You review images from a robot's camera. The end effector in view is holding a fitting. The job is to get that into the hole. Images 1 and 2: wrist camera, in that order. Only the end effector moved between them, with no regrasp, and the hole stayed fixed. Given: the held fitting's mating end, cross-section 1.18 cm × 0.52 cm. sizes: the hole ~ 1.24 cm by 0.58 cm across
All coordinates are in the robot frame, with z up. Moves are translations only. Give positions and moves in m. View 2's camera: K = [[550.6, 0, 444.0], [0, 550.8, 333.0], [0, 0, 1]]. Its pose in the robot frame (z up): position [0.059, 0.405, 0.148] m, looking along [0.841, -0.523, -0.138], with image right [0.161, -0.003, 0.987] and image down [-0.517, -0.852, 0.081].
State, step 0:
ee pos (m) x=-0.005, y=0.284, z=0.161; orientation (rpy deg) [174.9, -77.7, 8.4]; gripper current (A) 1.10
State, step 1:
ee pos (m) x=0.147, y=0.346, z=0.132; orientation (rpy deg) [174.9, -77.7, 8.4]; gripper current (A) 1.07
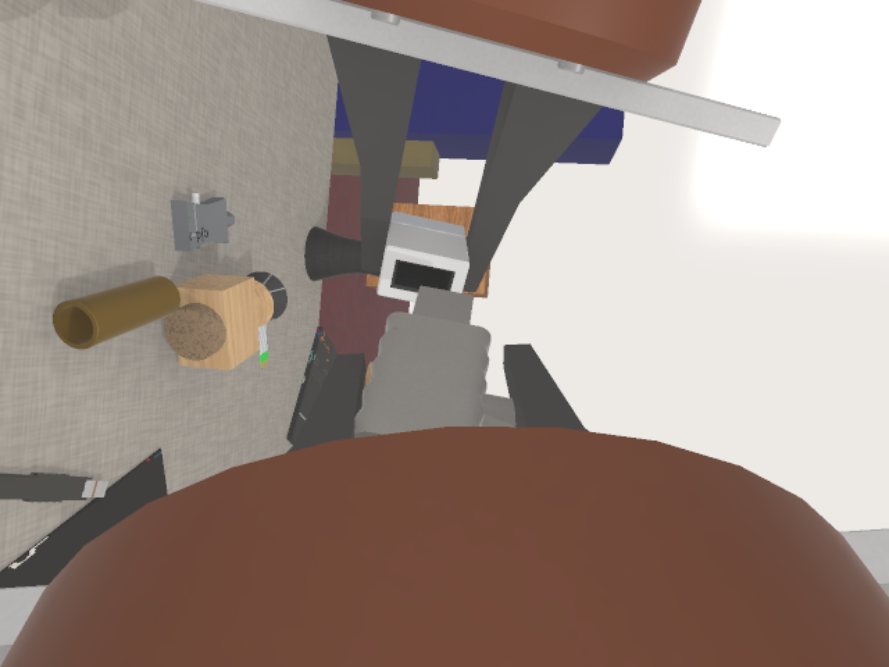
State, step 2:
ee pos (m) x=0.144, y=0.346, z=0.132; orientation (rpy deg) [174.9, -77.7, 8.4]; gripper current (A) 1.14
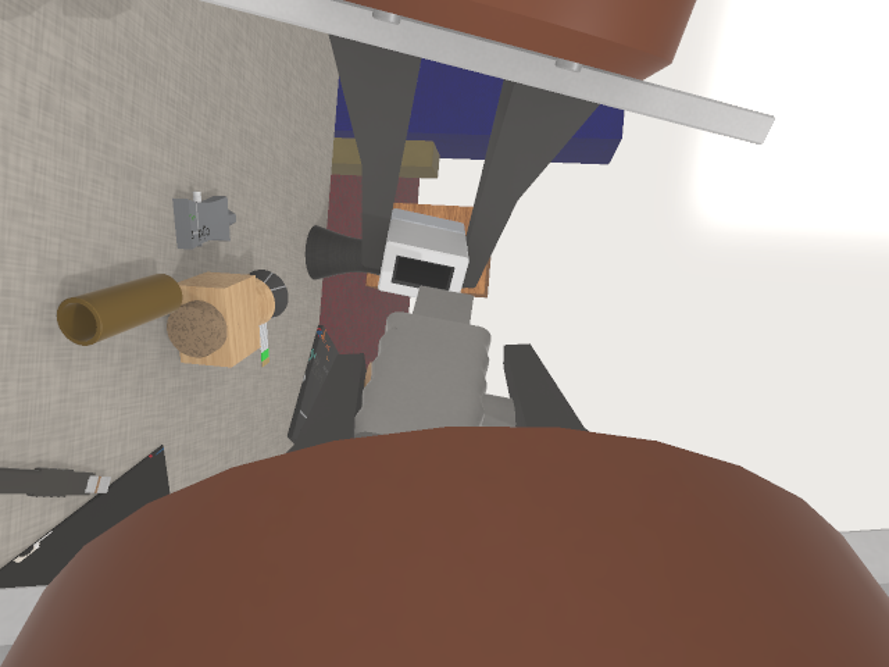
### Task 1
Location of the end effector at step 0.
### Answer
x=-0.005, y=0.284, z=0.161
